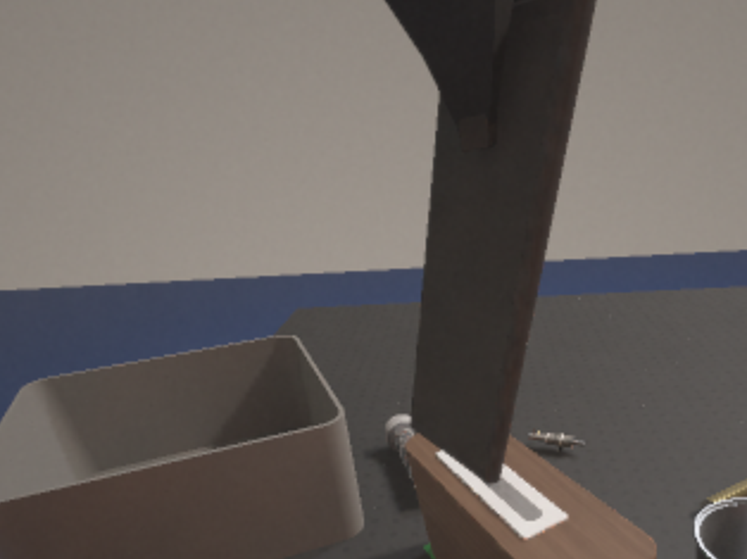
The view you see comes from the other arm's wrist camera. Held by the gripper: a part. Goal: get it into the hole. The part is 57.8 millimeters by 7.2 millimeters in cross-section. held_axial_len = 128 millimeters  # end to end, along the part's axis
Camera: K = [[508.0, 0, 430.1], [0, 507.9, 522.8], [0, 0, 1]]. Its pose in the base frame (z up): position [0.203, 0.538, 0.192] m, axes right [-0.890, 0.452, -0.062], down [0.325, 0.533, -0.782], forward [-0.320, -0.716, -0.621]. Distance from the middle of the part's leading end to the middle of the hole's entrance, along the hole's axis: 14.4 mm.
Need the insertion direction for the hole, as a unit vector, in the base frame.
[-0.14, 0.00, -0.99]

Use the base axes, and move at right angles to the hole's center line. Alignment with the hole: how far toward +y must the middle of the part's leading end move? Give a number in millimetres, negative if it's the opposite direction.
10.5

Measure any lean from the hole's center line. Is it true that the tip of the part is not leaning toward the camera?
No

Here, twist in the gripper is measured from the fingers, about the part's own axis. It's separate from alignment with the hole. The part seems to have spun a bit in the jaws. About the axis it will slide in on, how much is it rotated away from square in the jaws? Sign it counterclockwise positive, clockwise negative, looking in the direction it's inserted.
-30°

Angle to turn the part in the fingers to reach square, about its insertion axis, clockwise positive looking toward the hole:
-30°

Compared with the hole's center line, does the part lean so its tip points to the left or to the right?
Left

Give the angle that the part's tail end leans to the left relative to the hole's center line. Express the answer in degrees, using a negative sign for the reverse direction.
-17

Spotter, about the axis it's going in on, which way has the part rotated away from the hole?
Counterclockwise

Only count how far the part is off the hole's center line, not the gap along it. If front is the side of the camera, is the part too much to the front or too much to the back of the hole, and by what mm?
Too much to the back, 4.3 mm.
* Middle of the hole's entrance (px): (494, 481)
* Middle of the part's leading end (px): (450, 452)
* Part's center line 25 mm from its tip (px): (459, 390)
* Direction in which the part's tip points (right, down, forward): [-0.11, 0.84, 0.53]
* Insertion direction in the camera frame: [0.18, 0.73, 0.66]
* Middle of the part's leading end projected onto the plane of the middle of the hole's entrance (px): (456, 481)
